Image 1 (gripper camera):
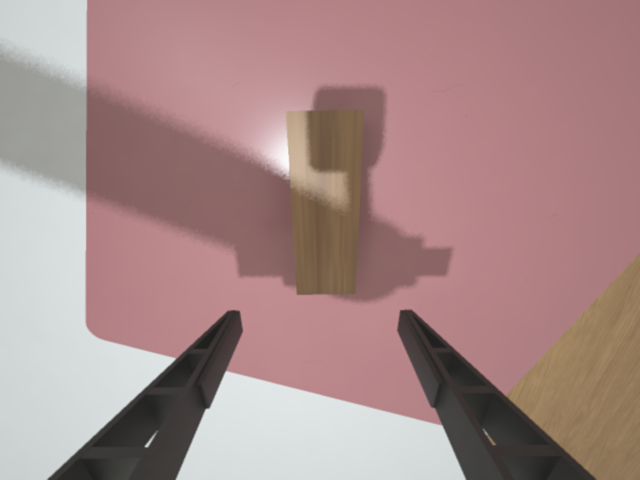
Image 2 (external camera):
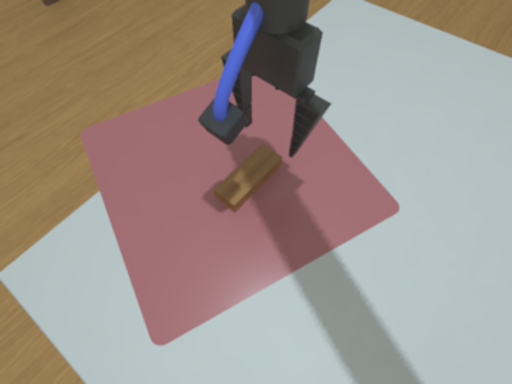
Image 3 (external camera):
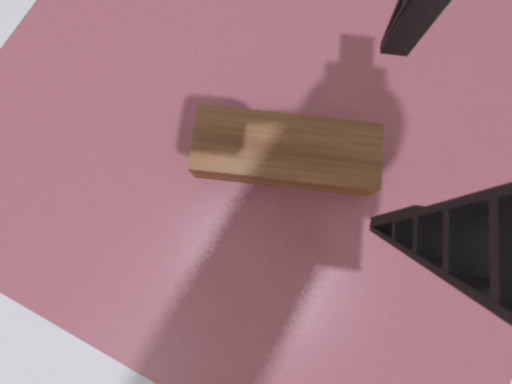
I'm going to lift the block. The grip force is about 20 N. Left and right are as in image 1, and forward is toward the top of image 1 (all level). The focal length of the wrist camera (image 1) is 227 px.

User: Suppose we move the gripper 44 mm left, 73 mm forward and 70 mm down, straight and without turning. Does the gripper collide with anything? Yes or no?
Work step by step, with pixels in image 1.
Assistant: Path of the gripper's tip: (320, 320) to (253, 160)
Height above the table: 65 mm to -5 mm
After 67 mm, a finger hits the block at (339, 221).
Answer: Yes

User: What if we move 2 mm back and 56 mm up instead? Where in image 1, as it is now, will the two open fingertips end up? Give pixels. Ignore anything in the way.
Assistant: (175, 470) and (465, 469)

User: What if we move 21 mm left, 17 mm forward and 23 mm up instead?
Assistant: (160, 325) and (367, 324)
